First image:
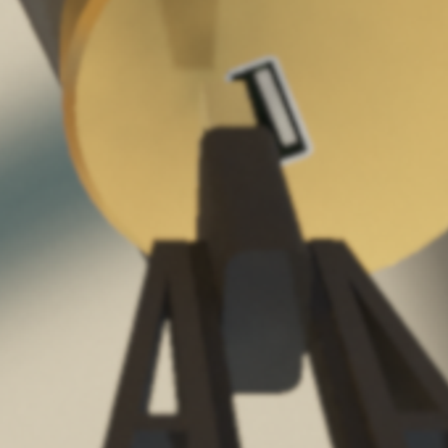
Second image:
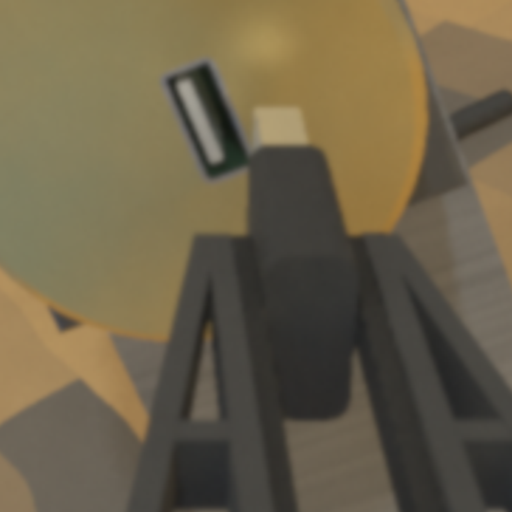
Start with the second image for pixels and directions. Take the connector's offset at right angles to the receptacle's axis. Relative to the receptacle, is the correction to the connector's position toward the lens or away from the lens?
Toward the lens
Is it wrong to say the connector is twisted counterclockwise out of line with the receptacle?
Yes
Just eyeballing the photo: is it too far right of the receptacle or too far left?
It's too far right.
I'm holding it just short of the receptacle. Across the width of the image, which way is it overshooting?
To the right.
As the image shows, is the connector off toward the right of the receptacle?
Yes
